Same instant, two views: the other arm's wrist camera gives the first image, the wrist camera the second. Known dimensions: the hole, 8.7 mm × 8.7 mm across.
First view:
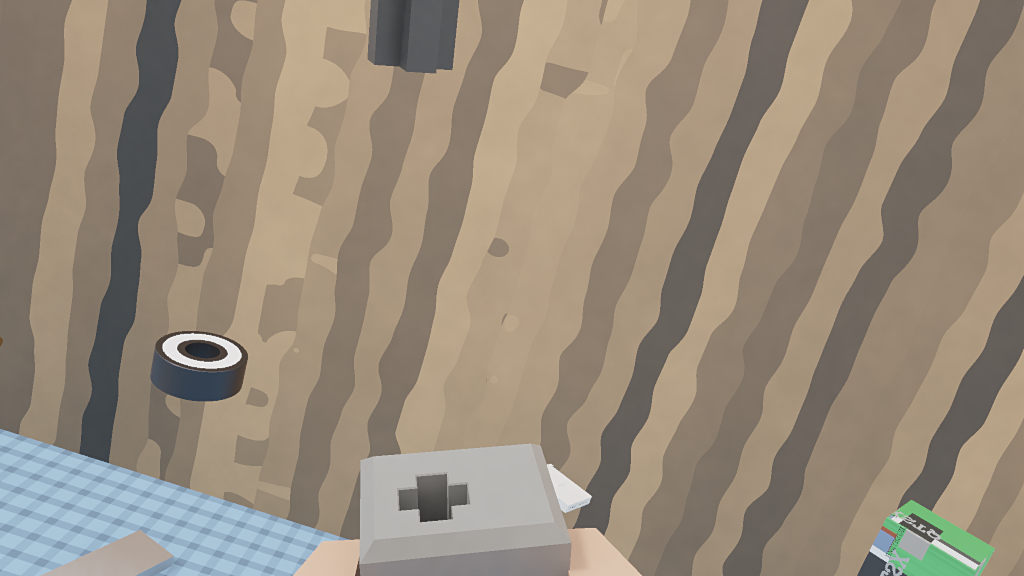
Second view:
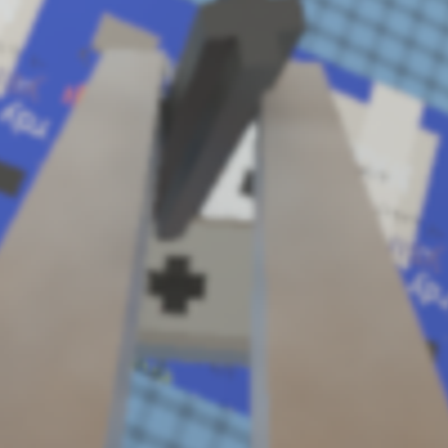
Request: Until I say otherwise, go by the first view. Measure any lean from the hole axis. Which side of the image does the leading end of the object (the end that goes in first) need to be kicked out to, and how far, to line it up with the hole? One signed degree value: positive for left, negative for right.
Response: -7°

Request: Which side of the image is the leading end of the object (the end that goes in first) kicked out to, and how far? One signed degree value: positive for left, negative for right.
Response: 7°

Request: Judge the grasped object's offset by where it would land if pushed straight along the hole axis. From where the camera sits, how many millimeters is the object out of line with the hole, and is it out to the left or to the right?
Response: 1.2 mm, to the left

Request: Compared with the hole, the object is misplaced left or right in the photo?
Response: Left

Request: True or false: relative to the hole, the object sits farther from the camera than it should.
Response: False

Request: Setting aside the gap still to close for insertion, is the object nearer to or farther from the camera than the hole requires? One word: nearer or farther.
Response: nearer
